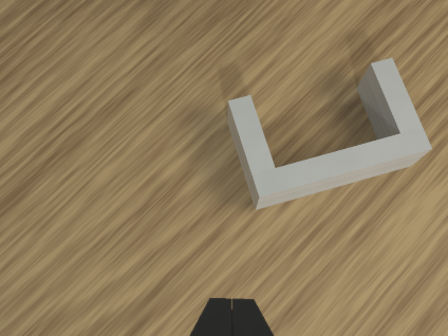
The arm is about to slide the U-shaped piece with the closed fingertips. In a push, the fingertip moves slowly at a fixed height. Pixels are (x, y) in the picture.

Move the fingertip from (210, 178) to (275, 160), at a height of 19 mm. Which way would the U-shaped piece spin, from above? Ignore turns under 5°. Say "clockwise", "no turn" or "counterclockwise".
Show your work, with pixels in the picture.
In the picture, it goes mostly right.
The center of mass is at (328, 148).
The push's line passes through the center of mass.
Pushing right, through the center of mass, slides it with almost no turn.
Answer: no turn
